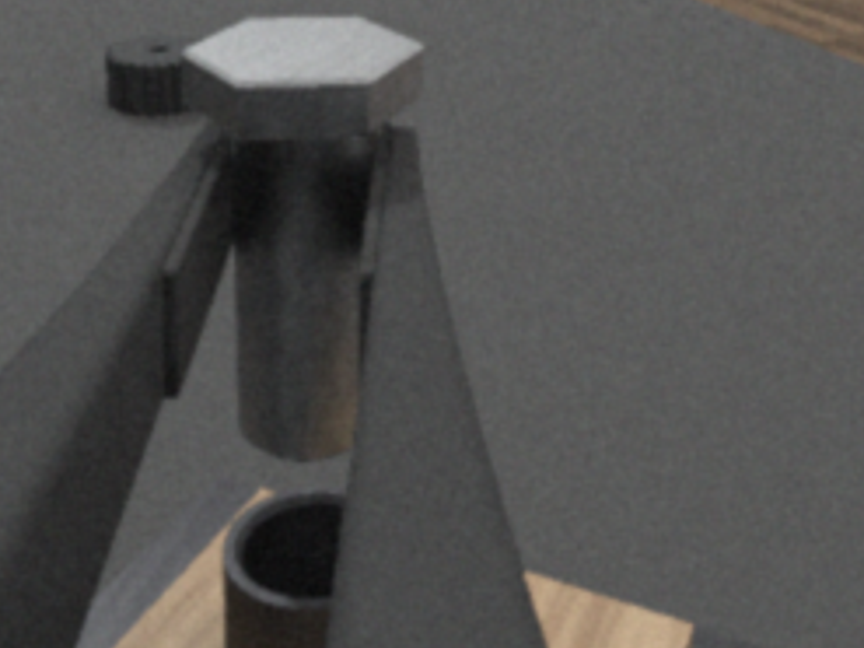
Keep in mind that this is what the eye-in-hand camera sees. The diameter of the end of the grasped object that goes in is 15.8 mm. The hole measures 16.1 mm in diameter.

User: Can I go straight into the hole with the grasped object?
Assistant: Not yet. Move the grasped object 0.7 mm right and 4.9 mm to the near side. Then push it straight in.

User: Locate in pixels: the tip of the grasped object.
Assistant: (308, 425)

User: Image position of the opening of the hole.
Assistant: (314, 543)

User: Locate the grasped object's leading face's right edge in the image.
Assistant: (367, 422)

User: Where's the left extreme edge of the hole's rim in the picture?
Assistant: (241, 546)

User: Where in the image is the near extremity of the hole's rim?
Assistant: (314, 594)

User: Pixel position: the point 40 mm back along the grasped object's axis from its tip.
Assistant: (303, 87)

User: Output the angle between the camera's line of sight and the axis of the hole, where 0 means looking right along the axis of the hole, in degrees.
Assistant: 53°

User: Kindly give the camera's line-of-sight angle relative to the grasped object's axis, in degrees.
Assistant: 57°

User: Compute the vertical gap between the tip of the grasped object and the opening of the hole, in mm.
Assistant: 11.2 mm

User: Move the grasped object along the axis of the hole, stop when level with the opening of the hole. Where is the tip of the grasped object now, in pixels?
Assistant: (308, 514)

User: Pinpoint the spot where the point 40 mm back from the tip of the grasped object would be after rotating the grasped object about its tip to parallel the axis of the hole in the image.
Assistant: (307, 87)
